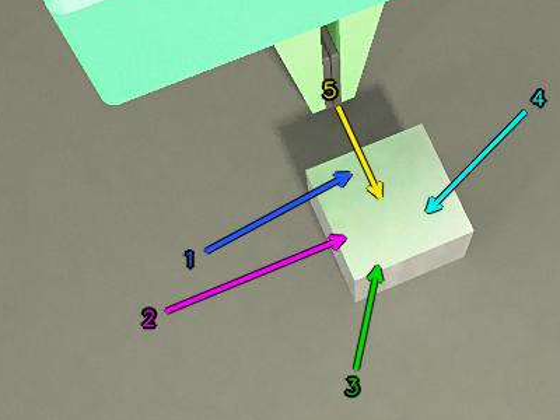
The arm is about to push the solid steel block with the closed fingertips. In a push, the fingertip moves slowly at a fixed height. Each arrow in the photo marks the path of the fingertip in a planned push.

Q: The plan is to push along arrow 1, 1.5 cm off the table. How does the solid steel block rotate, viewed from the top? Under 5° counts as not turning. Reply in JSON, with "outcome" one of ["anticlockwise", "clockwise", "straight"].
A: {"outcome": "clockwise"}
